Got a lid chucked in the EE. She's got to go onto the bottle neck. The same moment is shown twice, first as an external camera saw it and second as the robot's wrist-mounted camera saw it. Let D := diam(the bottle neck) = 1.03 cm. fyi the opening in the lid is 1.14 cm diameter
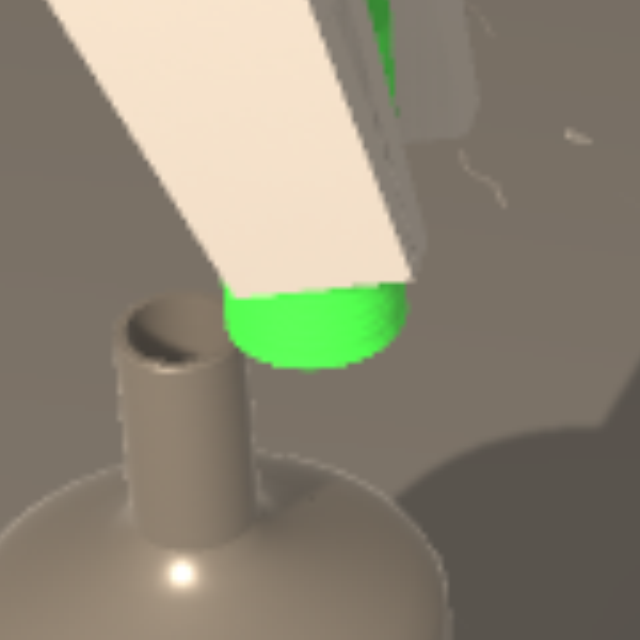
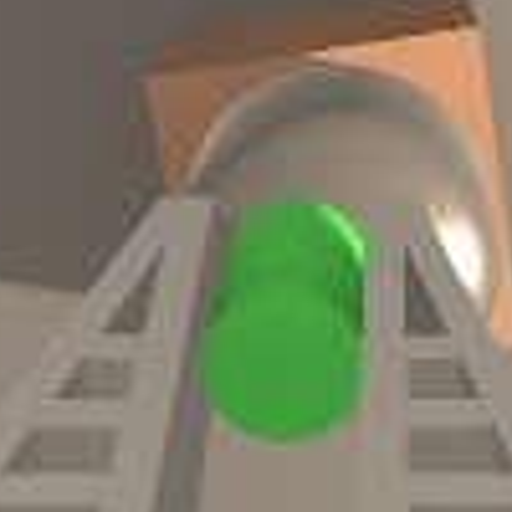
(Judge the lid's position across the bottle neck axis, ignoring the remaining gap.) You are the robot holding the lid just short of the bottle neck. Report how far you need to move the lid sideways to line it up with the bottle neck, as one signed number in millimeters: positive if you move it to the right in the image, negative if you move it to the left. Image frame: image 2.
+4.1 mm
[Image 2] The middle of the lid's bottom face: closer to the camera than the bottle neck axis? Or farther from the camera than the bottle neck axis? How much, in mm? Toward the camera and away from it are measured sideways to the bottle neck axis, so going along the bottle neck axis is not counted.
closer, 9.8 mm
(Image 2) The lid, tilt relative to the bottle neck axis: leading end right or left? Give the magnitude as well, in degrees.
0 degrees
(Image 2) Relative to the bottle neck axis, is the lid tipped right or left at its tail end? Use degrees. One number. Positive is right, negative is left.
0
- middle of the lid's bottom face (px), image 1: (316, 316)
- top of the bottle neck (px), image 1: (179, 328)
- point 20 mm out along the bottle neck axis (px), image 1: (162, 122)
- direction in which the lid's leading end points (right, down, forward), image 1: [-0.04, 0.81, 0.58]
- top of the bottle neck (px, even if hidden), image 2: (327, 359)
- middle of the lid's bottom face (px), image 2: (296, 265)
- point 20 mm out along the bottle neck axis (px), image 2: (322, 434)
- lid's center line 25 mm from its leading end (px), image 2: (285, 349)
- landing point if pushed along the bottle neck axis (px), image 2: (297, 264)
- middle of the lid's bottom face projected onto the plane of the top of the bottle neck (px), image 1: (316, 317)
